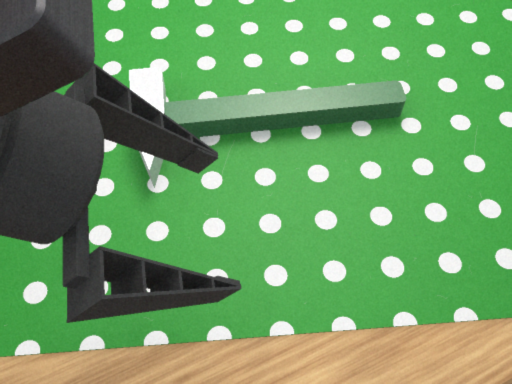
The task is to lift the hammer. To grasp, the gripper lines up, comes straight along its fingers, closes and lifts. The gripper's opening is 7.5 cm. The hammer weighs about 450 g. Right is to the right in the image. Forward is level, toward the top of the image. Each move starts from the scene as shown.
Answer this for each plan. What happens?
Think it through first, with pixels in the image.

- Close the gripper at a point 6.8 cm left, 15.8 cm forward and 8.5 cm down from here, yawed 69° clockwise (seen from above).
Open fingertips: (102, 121) and (186, 84)
Their height above the table: 1.1 cm
Way in: clear.
The fingers overlap it by 2.8 cm from their tips.
Width at the pads: 3.5 cm
Once gripped, the pads press on it head-on.
Weight: about 450 g
Center of mass: (165, 116)
The pads can hold that.
Answer: It's held firmly, and lifts cleanly.

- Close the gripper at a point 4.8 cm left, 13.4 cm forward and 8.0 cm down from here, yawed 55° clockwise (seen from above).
Open fingertips: (129, 149) and (202, 95)
Their height above the table: 1.6 cm
Way in: clear.
The fingers overlap it by 2.2 cm from their tips.
They meet a corner or a slope.
That's too steep for friction to hold.
Answer: It slips out of the fingers as they lift.

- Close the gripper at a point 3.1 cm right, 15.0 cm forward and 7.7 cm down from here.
Open fingertips: (260, 69) and (278, 141)
Their height above the table: 1.9 cm
Way in: clear.
The fingers overlap it by 0.9 cm from their tips.
Width at the pads: 2.3 cm
Once gripped, the pads press on it head-on.
Weight: about 450 g
Center of mass: (165, 116)
That's more twist than the pads can resist.
Answer: It swings in the fingers, since they grip too far from its center of mass.

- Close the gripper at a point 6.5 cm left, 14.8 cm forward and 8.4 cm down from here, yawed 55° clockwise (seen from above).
Open fingertips: (110, 137) and (183, 86)
Their height above the table: 1.2 cm
Way in: clear.
The fingers overlap it by 2.8 cm from their tips.
Width at the pads: 4.5 cm
Once gripped, the pads press on it head-on.
Weight: about 450 g
Center of mass: (165, 116)
The pads can hold that.
Answer: It's held firmly, and lifts cleanly.
